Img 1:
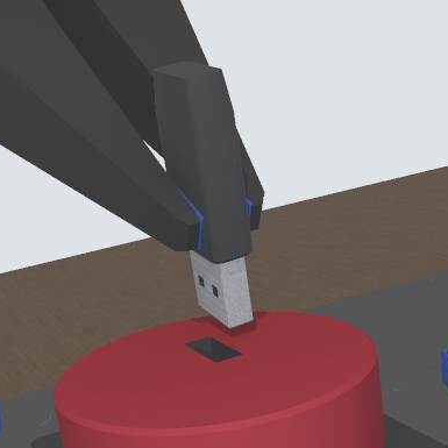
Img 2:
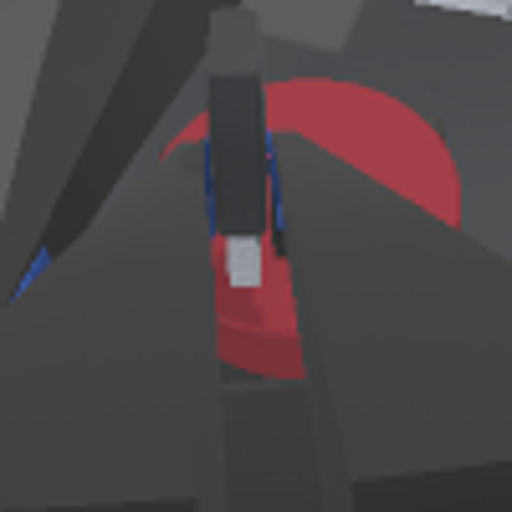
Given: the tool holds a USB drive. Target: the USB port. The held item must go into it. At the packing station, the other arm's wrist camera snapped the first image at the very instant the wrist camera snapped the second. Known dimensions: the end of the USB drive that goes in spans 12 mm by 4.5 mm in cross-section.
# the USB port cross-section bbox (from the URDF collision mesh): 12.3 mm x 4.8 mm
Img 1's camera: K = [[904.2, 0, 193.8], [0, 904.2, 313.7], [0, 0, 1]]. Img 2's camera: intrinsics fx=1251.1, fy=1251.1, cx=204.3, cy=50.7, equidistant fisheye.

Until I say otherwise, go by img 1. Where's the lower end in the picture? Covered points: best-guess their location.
x=225, y=312
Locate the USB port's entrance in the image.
x=212, y=348
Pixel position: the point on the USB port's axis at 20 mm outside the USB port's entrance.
x=193, y=225
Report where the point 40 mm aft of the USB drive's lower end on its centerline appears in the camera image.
x=187, y=71
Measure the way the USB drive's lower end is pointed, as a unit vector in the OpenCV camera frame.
[0.16, 0.89, 0.43]
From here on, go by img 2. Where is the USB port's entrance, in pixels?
x=287, y=224
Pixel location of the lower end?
x=245, y=256
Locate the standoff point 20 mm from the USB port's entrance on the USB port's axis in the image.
x=275, y=142
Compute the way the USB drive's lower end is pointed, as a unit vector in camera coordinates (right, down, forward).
[0.06, 0.78, 0.63]
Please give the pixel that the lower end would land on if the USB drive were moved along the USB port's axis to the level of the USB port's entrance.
x=247, y=266
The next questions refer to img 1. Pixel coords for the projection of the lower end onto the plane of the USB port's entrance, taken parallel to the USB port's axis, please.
x=227, y=329
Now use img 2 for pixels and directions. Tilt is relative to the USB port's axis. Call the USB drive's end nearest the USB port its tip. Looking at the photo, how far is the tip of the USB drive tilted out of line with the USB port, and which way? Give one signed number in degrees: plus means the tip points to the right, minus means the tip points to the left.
-5°
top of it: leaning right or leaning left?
right
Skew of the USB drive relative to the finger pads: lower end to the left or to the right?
left
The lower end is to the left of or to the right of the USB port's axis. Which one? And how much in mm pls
left, 7 mm
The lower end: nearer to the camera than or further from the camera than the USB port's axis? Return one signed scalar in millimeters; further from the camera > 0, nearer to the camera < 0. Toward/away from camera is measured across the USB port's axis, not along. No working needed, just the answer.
-6
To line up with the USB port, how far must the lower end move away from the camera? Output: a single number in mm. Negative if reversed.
+6
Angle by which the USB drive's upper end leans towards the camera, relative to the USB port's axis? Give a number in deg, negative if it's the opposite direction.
-7
